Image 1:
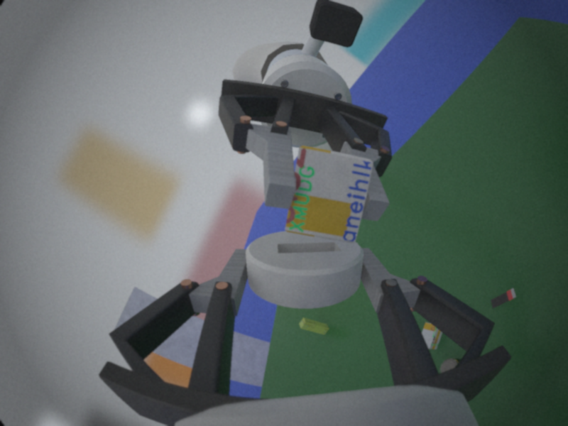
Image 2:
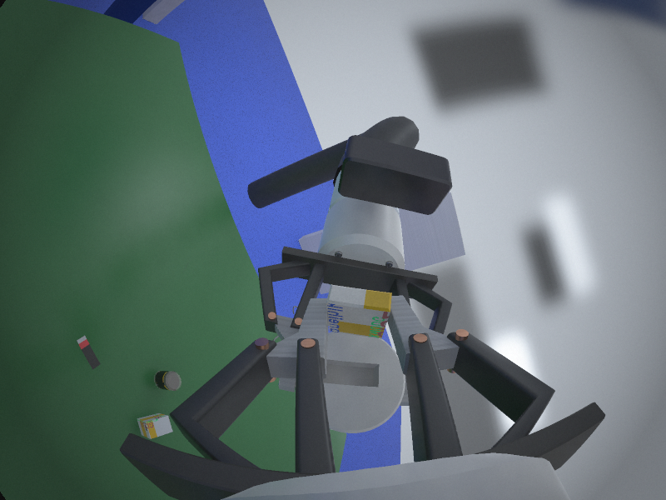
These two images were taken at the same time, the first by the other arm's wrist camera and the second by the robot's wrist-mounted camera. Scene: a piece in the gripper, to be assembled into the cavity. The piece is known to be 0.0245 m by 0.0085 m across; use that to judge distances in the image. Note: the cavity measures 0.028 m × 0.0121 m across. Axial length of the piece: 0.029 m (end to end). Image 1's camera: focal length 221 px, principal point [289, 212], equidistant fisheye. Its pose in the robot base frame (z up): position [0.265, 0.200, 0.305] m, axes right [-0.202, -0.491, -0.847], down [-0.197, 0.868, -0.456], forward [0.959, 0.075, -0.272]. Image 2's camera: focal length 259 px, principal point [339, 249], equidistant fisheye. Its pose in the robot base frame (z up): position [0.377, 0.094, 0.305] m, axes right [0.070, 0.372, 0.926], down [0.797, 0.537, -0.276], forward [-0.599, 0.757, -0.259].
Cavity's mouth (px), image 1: [308, 247]
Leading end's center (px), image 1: [319, 234]
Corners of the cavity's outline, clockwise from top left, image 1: [277, 243], [334, 241], [341, 250], [277, 253]
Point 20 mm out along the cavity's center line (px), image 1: [309, 204]
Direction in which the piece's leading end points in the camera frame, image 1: [-0.17, 0.96, 0.24]
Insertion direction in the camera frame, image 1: [0.01, 0.98, 0.20]
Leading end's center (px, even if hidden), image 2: [356, 327]
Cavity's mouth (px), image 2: [351, 373]
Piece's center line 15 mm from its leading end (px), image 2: [358, 313]
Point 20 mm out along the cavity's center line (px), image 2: [360, 365]
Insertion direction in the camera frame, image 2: [-0.15, 0.60, 0.78]
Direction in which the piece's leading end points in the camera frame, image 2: [0.02, 0.66, 0.76]
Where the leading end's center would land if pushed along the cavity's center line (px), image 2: [351, 335]
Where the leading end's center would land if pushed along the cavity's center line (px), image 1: [318, 266]

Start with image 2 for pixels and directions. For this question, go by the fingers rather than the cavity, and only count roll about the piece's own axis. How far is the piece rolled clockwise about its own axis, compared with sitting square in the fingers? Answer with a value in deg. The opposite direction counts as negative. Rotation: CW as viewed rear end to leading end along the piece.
+12

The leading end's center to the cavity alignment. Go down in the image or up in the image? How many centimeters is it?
2.01 cm down

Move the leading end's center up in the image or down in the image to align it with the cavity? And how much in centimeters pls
2.01 cm down

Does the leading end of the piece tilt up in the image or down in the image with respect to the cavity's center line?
Down

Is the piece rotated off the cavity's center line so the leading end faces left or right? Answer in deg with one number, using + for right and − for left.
+10

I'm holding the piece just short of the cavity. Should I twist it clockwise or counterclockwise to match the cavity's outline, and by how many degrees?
Counterclockwise, 6 degrees.
